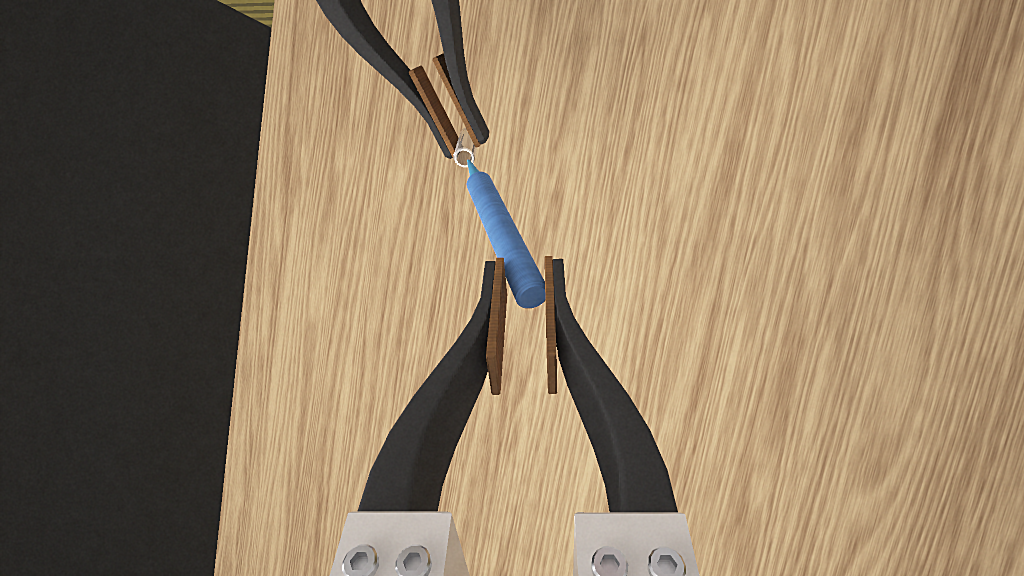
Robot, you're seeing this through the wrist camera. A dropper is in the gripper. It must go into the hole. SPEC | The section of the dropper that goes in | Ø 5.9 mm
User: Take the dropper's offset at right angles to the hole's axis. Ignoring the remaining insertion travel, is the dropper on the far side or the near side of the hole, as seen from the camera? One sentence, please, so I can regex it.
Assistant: It is on the near side.

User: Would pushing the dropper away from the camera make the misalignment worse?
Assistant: No

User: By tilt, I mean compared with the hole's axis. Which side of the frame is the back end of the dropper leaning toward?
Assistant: Right

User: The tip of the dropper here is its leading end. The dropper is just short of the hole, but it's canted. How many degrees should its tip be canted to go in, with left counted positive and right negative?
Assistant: -17°

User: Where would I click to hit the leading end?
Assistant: (468, 160)

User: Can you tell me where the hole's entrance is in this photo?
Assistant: (464, 158)

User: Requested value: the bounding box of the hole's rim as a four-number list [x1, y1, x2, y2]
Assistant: [456, 150, 471, 165]

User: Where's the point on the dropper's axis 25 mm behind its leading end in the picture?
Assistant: (481, 188)

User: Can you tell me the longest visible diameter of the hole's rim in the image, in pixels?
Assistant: 16

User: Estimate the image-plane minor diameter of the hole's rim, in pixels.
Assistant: 14

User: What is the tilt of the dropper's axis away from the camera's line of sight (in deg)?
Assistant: 27

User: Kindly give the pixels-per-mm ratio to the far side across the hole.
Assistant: 2.2

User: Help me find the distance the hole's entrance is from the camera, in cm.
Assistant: 22.2 cm

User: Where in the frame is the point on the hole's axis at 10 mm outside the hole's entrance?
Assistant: (461, 168)

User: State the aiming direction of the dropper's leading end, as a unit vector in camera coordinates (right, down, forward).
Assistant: [-0.27, -0.61, 0.75]

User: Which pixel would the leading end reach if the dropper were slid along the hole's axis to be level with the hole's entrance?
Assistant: (470, 152)
